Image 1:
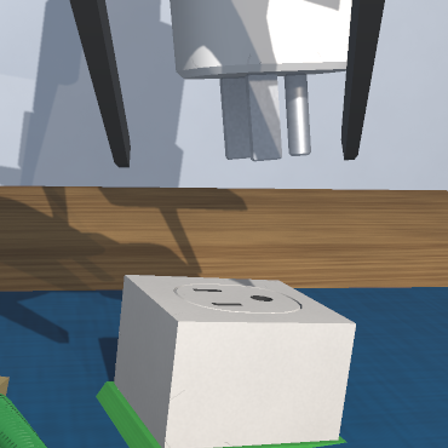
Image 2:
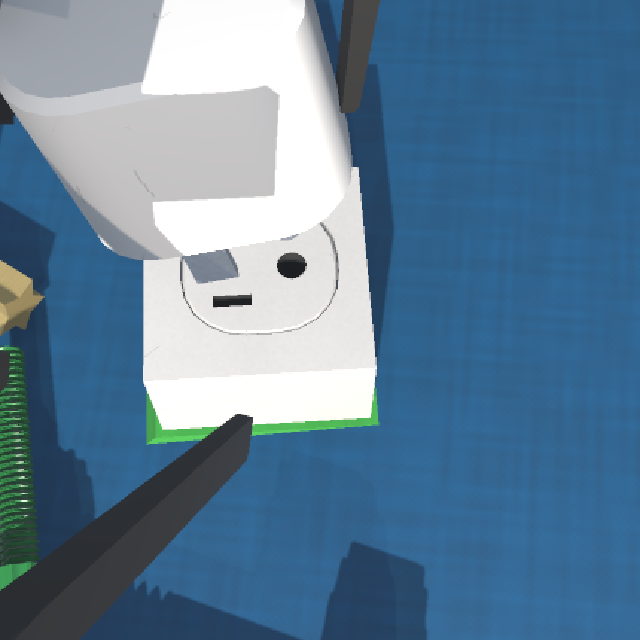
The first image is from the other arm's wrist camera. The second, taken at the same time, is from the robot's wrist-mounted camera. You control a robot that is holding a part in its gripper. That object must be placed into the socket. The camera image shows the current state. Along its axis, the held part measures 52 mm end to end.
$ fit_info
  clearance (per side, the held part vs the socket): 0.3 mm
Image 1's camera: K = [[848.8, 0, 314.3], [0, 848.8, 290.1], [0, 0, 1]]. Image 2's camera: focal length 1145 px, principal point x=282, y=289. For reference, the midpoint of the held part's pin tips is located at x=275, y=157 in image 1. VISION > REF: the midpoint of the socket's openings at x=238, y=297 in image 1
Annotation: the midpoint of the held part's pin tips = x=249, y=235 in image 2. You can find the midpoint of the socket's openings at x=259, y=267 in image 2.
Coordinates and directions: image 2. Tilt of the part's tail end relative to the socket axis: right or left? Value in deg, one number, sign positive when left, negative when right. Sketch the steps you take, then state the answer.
Tip at x=249, y=235
30 mm back along its center line: x=194, y=115
If it were straight, that would be at x=235, y=126
The difference has a component of 40.2 px left
At about 7.8 px/mm, that's 40.2 / 7.8 = 5.2 mm
Its tail end leans asin(5.2 / 30) = 10° that way, so its tip points right
Answer: 10

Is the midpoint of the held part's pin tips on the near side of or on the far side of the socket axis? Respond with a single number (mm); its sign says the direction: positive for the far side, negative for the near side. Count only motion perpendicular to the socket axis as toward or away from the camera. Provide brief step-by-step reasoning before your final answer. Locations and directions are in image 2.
Image 2: tip at x=249, y=235, socket at x=259, y=267
Image 1: tip at x=275, y=157, socket at x=238, y=297
Let g be the gap along the axis, d the offset away from image 2's camera, and s the offset to the right in image 2
s ≈ -1.0 mm
In image 2 it looks 4.9 mm out along the axis: 0.44 g + 0.9 d = 4.9
In image 1 it looks 30.1 mm out along the axis: 0.98 g + 0.2 d + 0.1 s = 30.1
Solving: g = 33.0 mm, d = -10.7 mm
Answer: -10.7

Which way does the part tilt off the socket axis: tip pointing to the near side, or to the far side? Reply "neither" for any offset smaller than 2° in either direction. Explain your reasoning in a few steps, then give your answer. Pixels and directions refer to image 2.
If it were straight, the part would be seen about 28° from end-on
It's seen about 34° from end-on
Its tail end leans 34 - 28 = 6° to the far side, so its tip points to the near side
Answer: near side

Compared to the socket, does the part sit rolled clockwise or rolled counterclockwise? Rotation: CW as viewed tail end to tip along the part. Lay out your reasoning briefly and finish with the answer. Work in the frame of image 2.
Across its tip, its midline runs from x=197, y=245 to x=302, y=226
Matched to the socket, that would run from x=197, y=243 to x=302, y=227
So it's rolled about 2° counterclockwise
Answer: counterclockwise
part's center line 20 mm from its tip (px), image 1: x=269, y=58
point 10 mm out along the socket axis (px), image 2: x=256, y=241
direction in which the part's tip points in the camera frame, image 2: [0.21, 0.48, 0.85]
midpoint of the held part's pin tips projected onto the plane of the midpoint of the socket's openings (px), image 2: x=260, y=322
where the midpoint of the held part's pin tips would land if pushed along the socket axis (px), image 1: x=255, y=310

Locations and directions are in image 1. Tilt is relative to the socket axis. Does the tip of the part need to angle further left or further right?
Further left

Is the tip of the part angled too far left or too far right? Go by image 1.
Too far right
